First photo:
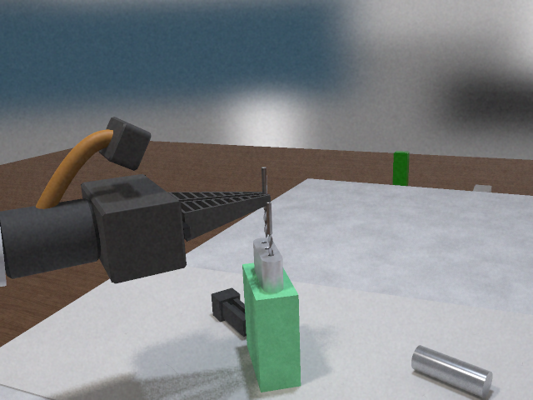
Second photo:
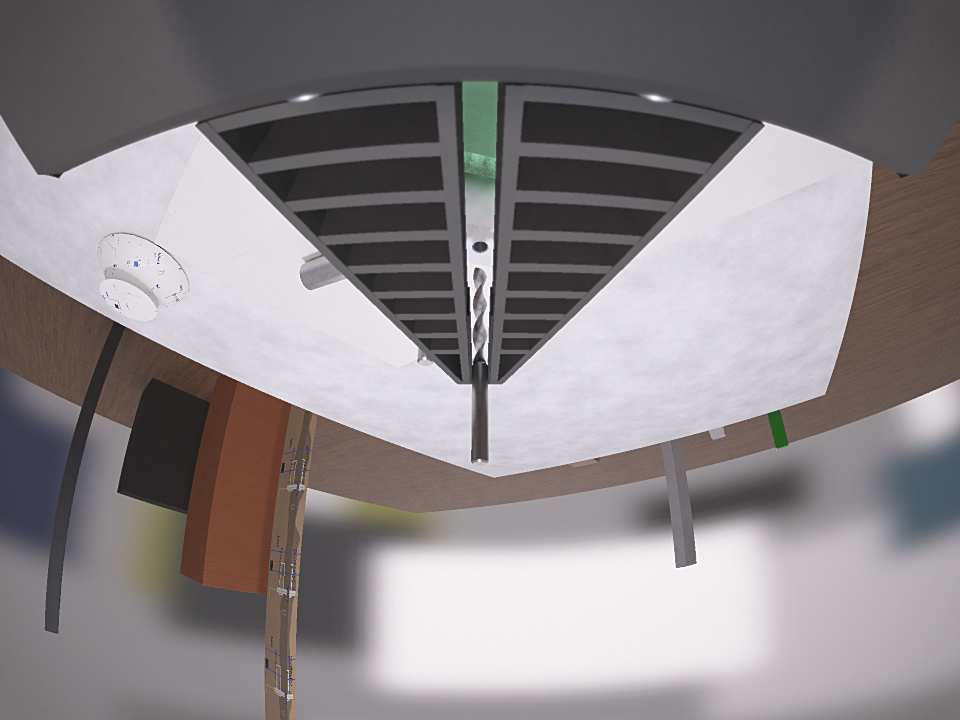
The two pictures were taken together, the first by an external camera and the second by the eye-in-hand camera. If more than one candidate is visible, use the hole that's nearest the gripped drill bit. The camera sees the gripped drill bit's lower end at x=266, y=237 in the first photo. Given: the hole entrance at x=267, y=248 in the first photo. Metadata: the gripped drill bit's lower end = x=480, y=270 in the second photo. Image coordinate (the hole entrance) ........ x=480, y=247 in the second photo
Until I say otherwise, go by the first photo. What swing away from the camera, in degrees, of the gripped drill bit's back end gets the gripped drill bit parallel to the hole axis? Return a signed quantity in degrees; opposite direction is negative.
0

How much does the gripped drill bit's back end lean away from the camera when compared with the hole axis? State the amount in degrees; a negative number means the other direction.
0
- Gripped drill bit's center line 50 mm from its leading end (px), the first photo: x=264, y=187
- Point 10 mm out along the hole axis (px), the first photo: x=267, y=238
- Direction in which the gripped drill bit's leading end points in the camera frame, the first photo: [0.04, 0.96, 0.28]
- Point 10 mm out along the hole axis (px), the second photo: x=480, y=267
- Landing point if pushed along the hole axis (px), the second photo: x=479, y=247
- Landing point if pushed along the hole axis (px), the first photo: x=267, y=248

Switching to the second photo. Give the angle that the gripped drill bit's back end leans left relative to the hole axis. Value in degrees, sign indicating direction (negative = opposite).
0

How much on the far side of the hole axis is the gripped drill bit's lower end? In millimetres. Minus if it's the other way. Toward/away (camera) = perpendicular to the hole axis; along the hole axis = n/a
0
